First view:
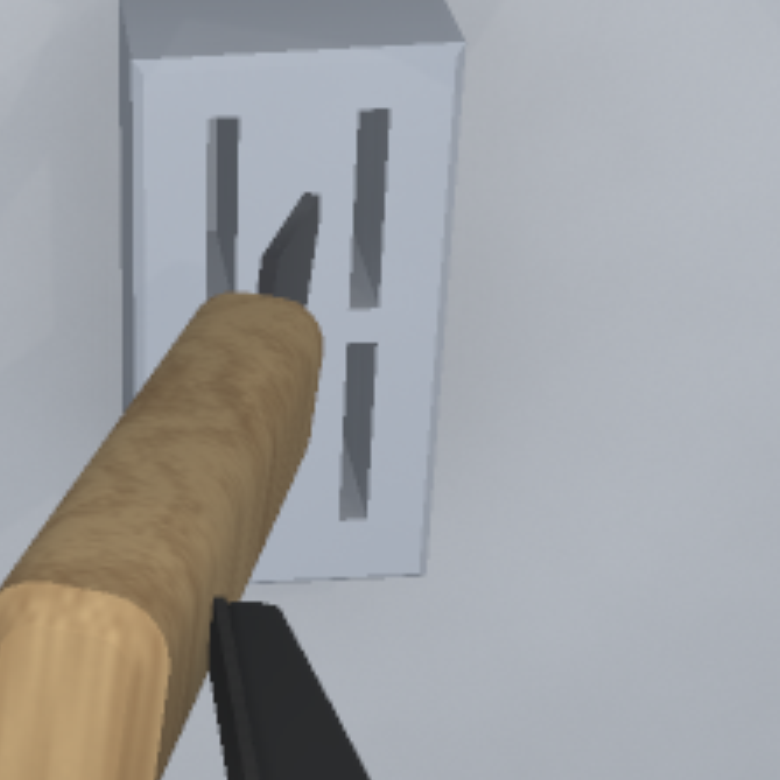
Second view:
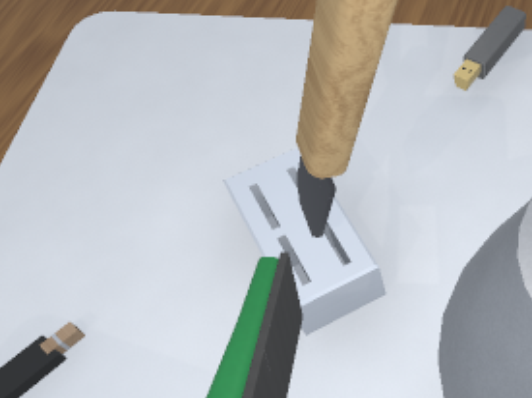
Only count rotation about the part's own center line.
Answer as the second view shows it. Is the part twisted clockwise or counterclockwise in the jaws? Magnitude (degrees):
clockwise, 5 degrees
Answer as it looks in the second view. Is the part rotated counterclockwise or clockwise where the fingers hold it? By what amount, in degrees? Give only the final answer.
clockwise, 5 degrees
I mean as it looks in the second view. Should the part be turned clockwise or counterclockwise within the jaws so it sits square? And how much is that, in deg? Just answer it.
counterclockwise, 5 degrees
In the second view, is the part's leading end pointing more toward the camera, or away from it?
away
